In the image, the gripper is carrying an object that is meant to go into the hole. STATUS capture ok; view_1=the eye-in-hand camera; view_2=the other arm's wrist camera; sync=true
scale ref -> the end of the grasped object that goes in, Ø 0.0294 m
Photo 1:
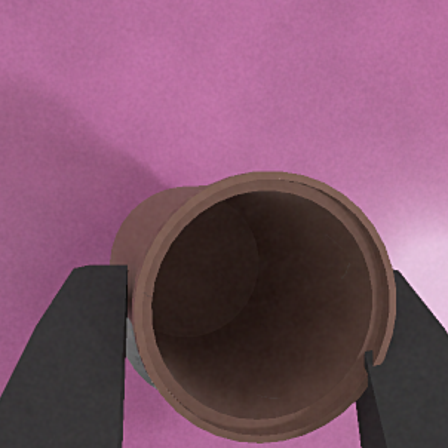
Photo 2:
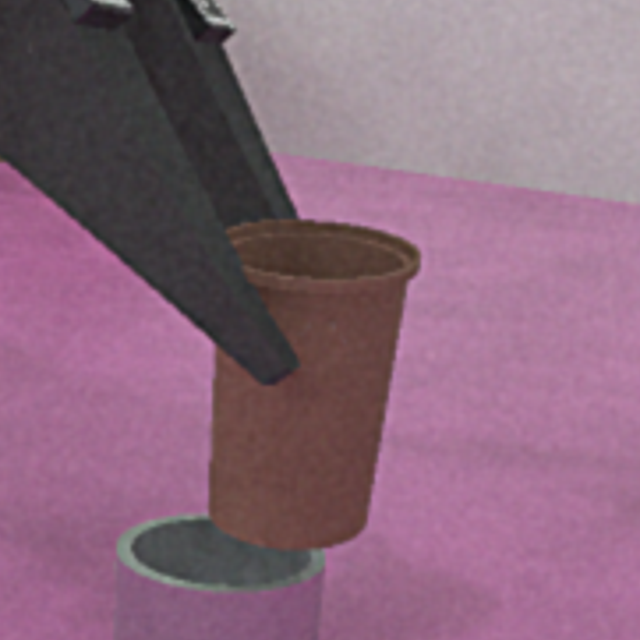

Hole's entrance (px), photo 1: (213, 310)
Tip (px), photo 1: (187, 264)
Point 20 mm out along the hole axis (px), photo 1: (230, 334)
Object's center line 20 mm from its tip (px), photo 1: (213, 278)
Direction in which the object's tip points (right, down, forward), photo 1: [-0.23, -0.08, 0.97]
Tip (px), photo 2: (286, 513)
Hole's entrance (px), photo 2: (220, 550)
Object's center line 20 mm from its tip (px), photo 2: (297, 412)
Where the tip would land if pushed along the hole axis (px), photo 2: (283, 548)
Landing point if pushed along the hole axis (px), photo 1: (183, 258)

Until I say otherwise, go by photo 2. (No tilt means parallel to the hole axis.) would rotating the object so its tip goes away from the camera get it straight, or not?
no

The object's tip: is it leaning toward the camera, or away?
away

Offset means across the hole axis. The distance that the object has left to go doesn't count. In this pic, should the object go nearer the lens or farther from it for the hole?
Nearer

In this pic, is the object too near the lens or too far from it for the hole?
Too far

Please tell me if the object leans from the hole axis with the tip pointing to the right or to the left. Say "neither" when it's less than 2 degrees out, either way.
neither

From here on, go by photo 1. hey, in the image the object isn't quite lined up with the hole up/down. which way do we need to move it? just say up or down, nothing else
down
